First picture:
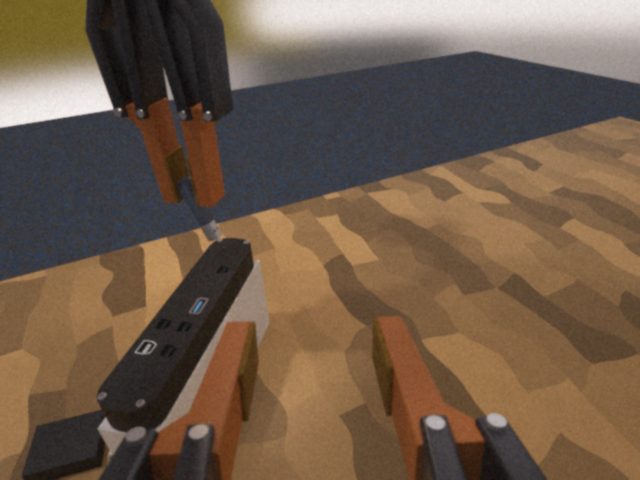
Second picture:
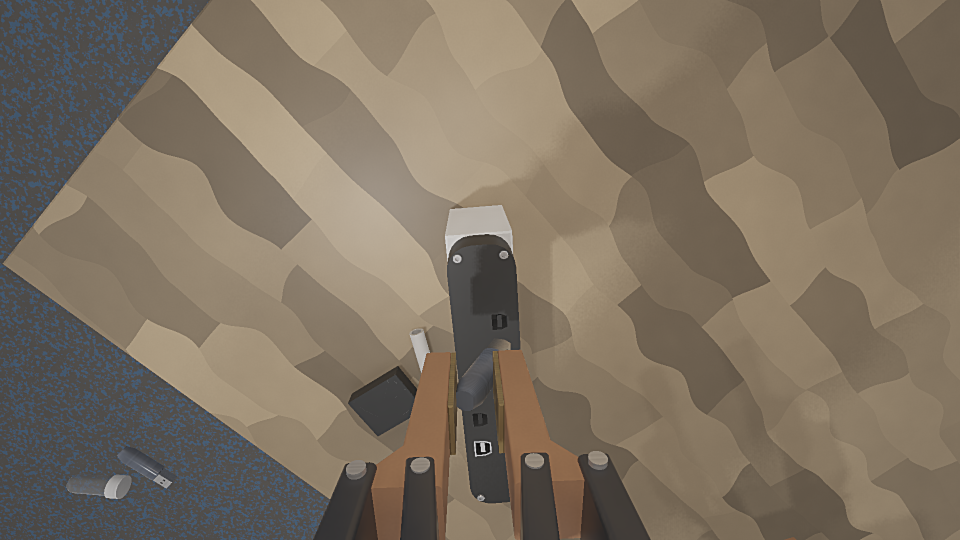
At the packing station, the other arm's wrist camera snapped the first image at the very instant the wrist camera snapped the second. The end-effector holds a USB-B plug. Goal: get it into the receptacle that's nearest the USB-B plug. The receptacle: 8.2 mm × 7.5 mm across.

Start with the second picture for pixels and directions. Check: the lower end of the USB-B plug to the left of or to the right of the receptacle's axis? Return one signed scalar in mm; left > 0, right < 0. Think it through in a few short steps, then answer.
Tip at (502, 347), receptacle at (499, 321)
Gap along the axis ≈ 26.1 mm
Pushed straight in, it lands at (498, 320)
Its miss has a component of 1.1 px left
Scale that way ≈ 2.06 px/mm
Offset = 1.1 / 2.06 = 0.5 mm
Answer: 0.5

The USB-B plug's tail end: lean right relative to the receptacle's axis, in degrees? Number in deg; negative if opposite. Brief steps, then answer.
Tip at (502, 347)
30 mm back along its center line: (478, 381)
If it were straight, that would be at (508, 388)
The difference has a component of 29.5 px left
At about 2.73 px/mm, that's 29.5 / 2.73 = 10.8 mm
Its tail end leans asin(10.8 / 30) = 21° that way, so its tip points right
Answer: -21

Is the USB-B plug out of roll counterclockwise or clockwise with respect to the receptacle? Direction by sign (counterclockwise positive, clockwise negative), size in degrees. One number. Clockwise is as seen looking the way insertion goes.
-3

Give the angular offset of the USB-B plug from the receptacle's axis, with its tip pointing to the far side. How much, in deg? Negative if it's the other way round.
7

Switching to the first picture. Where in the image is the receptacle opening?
(223, 269)

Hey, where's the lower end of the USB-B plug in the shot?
(215, 237)

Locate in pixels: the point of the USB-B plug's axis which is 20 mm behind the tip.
(201, 211)

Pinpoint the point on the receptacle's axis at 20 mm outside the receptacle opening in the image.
(218, 246)

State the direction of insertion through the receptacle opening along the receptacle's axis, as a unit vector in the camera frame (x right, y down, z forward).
[0.05, 0.83, 0.55]

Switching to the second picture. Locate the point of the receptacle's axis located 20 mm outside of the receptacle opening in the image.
(502, 341)

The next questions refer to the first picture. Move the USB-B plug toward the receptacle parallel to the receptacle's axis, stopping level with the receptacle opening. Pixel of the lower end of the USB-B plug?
(222, 269)
